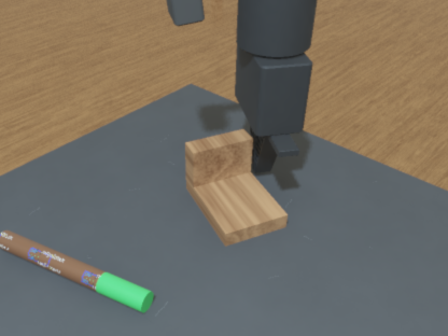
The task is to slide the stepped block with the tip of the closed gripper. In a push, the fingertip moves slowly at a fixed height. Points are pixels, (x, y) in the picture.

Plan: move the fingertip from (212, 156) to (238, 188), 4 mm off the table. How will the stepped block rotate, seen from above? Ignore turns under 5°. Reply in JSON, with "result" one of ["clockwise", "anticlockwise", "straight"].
{"result": "clockwise"}
